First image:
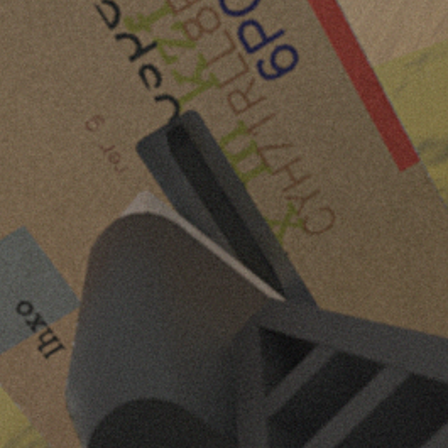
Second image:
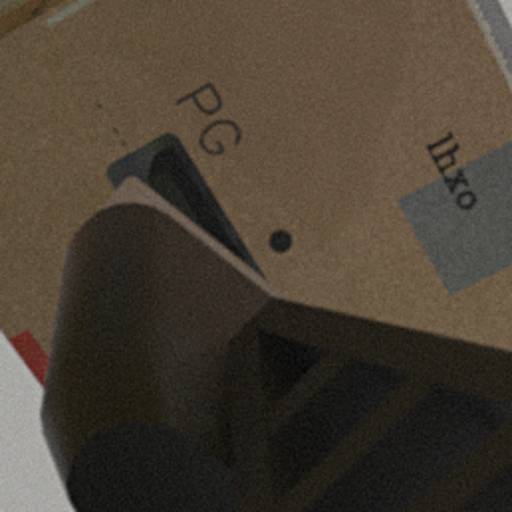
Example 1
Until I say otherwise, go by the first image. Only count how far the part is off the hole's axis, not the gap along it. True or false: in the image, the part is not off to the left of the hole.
False

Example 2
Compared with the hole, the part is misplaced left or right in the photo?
Left

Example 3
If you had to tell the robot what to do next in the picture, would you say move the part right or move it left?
I'd say move it right.

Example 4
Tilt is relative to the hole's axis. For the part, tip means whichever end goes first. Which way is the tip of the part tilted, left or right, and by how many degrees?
Right, 4 degrees

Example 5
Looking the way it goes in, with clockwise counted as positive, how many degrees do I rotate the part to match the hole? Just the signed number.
+18

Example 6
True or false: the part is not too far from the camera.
False
